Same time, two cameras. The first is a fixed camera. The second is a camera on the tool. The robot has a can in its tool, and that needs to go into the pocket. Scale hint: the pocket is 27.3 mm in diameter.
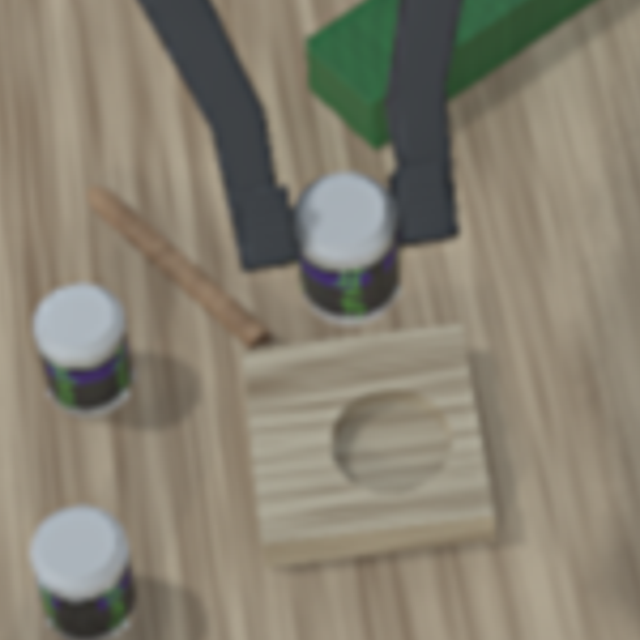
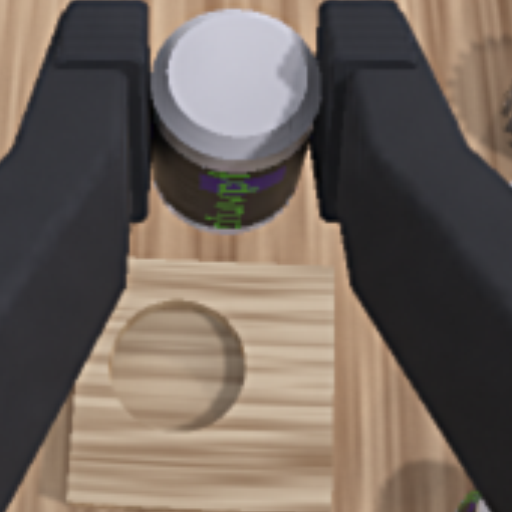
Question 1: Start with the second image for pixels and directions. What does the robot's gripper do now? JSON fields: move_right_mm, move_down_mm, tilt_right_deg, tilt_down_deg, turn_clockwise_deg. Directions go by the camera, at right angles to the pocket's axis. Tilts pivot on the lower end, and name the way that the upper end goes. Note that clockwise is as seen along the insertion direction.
{"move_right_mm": -7.4, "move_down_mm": 10.7, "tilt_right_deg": -2, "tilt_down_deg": 2, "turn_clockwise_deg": 0}
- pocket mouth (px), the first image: (391, 440)
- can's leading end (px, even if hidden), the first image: (352, 285)
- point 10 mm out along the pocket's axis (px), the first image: (389, 416)
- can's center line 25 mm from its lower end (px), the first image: (343, 216)
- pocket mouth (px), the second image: (177, 365)
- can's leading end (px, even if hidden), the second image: (224, 171)
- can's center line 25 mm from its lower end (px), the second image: (236, 83)
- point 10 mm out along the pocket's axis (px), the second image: (176, 354)
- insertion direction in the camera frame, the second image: [0.00, 0.46, 0.89]
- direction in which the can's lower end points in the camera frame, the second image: [-0.03, 0.50, 0.86]
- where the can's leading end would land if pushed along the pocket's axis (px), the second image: (214, 313)
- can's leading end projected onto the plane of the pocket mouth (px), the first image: (366, 486)
